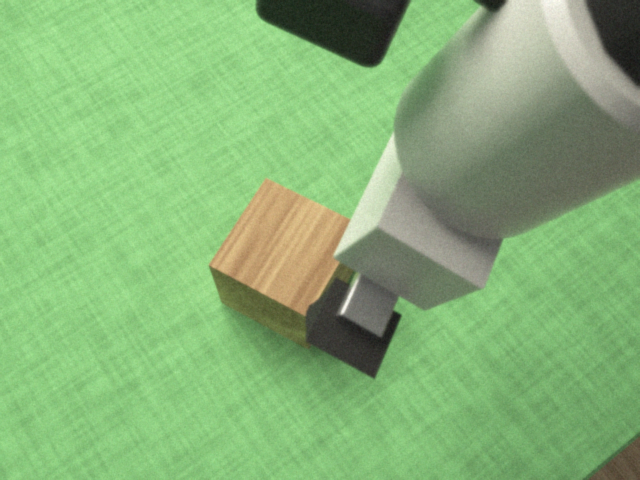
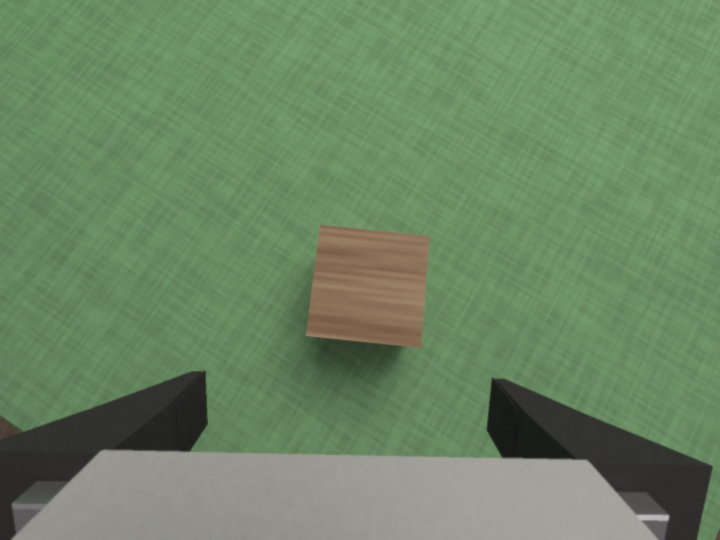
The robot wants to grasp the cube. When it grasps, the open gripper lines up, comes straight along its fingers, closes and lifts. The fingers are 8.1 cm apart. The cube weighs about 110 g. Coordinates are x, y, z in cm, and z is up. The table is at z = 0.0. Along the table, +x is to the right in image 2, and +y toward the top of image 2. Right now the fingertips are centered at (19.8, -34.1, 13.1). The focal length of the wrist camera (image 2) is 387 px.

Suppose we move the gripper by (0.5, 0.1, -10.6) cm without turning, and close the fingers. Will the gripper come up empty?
Yes
